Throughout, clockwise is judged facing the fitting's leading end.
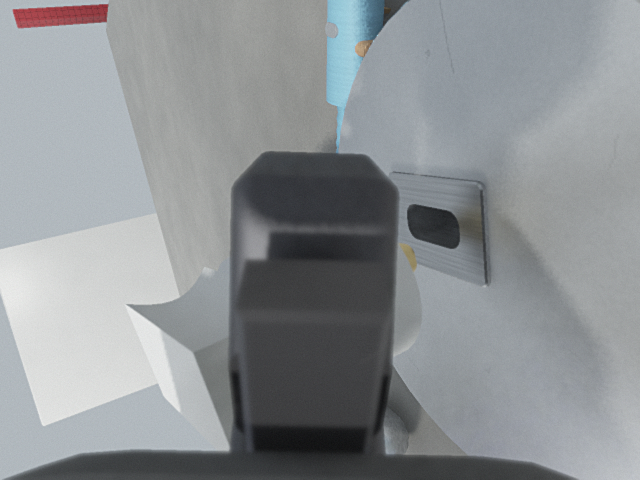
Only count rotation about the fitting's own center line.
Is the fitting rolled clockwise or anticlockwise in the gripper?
clockwise
